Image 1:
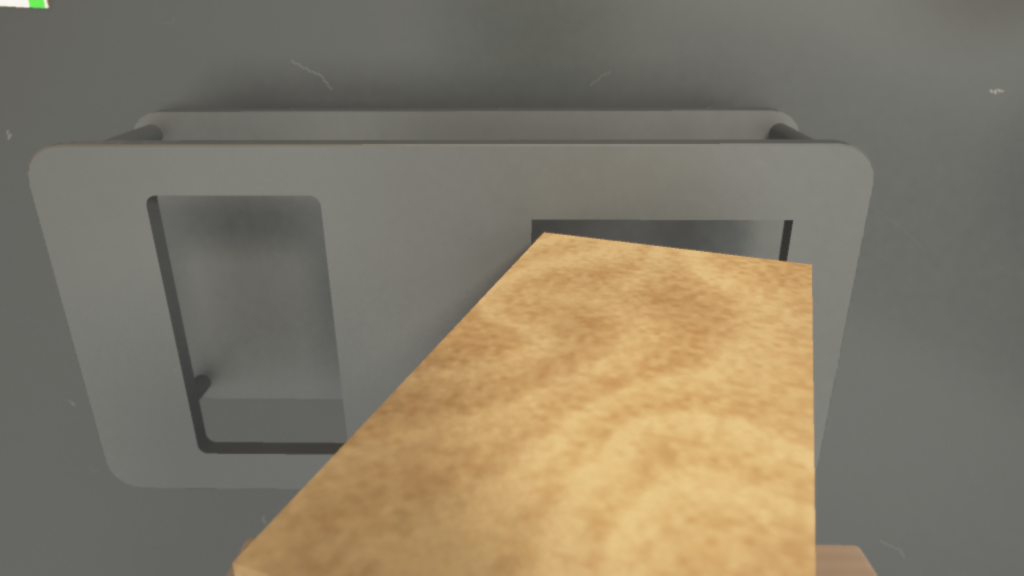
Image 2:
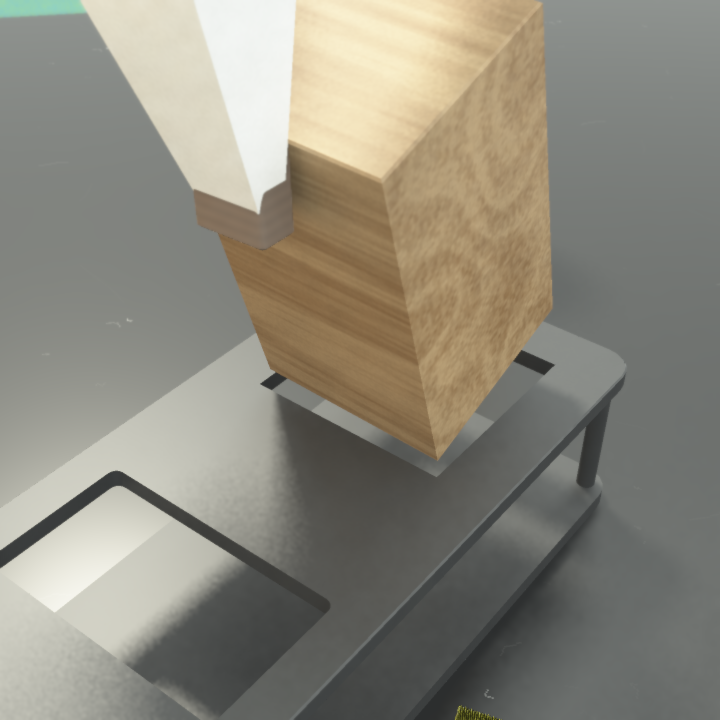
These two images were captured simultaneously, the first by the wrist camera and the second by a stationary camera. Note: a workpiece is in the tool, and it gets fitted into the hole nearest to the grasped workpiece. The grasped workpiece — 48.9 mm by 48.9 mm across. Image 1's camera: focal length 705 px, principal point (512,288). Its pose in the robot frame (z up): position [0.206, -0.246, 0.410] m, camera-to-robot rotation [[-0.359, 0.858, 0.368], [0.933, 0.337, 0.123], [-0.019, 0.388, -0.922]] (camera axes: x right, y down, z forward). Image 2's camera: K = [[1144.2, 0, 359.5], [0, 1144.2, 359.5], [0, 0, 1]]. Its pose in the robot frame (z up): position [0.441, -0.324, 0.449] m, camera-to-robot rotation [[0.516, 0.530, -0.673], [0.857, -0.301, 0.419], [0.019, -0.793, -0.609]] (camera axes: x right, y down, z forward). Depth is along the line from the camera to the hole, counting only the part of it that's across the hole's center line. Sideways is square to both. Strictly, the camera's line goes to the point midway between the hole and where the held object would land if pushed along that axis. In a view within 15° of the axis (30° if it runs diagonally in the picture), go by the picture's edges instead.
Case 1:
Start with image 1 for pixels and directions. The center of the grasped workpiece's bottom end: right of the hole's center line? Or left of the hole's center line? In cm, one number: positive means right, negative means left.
-0.02
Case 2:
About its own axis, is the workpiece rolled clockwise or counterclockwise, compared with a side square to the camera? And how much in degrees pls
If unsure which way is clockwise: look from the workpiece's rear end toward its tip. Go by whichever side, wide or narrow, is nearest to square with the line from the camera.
12.5 deg counterclockwise
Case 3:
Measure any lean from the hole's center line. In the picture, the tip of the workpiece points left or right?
right
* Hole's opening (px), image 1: (652,336)
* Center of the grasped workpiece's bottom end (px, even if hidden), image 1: (660,360)
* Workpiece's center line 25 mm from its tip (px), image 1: (634,432)
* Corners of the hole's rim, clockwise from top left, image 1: (531,219), (793,219), (759,439), (530,437)
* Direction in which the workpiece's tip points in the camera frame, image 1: [0.35, -0.40, 0.84]
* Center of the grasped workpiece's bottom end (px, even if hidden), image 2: (410,340)
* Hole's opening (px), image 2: (409,374)
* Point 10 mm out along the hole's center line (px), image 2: (411,341)
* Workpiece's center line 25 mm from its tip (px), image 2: (397,274)
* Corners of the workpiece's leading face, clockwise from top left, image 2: (388,236), (549,310), (437,459), (273,369)
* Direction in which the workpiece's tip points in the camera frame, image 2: [0.15, 0.57, 0.81]
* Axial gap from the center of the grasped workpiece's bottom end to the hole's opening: 1.06 cm
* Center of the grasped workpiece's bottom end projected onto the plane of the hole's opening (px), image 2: (409,374)
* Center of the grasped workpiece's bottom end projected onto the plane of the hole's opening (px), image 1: (651,336)
